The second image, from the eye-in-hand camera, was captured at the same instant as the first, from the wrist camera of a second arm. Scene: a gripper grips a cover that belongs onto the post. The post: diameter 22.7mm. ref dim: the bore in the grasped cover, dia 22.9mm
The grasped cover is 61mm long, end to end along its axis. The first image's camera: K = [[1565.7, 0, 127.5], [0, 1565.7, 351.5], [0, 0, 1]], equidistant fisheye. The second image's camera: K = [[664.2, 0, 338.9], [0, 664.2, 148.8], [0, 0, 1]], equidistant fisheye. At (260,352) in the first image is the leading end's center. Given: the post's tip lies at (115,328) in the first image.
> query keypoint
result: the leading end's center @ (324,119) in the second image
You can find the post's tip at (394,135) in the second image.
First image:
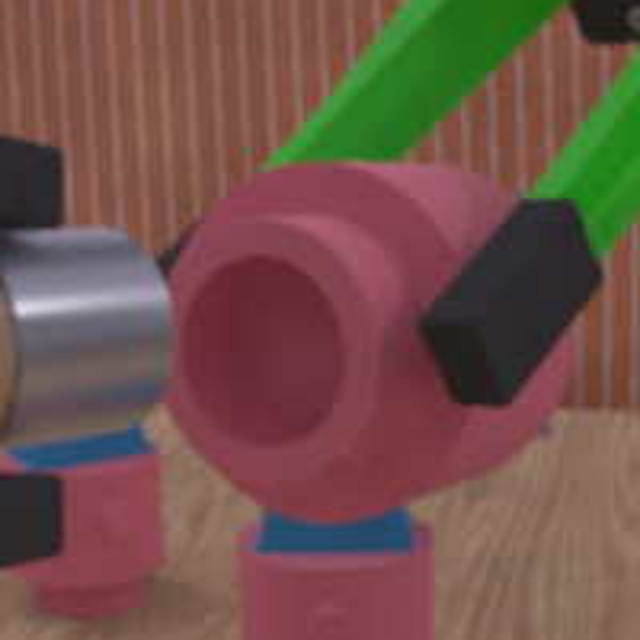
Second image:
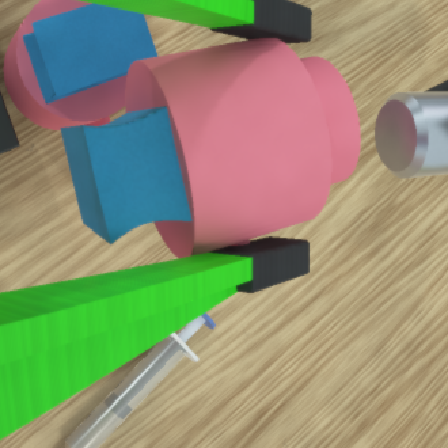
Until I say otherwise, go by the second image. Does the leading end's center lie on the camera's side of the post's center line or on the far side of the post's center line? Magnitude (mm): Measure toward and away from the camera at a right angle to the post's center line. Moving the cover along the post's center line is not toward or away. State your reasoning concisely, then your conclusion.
The second image: leading end at (324,119), post at (394,135)
The first image: leading end at (260,352), post at (115,328)
Let g be the gap along the axis, d the offset away from the second image's camera, and s the offset downward in the second image
s ≈ -5.0 mm
In the second image it looks 17.2 mm out along the axis: 0.81 g + 0.59 d + 0.01 s = 17.2
In the first image it looks 4.7 mm across the axis (down is positive): 0.99 d - 0.11 s = 4.7
Solving: g = 18.2 mm, d = 4.2 mm
=> Far side, 4.2 mm

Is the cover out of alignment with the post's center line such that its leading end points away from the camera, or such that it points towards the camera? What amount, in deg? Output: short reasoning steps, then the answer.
If it were straight, the cover would be seen about 60° from end-on
It's seen about 61° from end-on
Its back end leans 61 - 60 = 1° away from the camera, so its leading end points towards the camera
=> Towards, 1°

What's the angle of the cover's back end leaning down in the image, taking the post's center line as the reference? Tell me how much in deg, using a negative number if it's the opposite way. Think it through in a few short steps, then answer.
Leading end at (324,119)
50 mm back along its center line: (132,167)
If it were straight, that would be at (126,128)
The difference has a component of 39.8 px down in the image
At about 4.58 px/mm, that's 39.8 / 4.58 = 8.7 mm
Its back end leans asin(8.7 / 50) = 10° that way, so its leading end points up in the image
=> 10

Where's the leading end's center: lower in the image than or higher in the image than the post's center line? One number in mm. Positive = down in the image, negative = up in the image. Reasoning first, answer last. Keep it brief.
Leading end at (324,119), post at (394,135)
Gap along the axis ≈ 18.3 mm
Pushed straight on, it lands at (384,117)
Its miss has a component of 19.3 px up in the image
Scale that way ≈ 3.82 px/mm
Offset = 19.3 / 3.82 = 5.1 mm
=> -5.1
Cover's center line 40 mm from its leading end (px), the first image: (412,326)
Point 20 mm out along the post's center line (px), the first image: (237,315)
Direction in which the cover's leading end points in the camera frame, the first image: [-0.60, 0.09, -0.79]
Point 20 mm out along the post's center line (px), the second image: (328,139)
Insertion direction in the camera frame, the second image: [0.85, -0.06, 0.52]
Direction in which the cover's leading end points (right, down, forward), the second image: [0.84, -0.23, 0.50]
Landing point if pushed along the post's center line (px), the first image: (148,367)
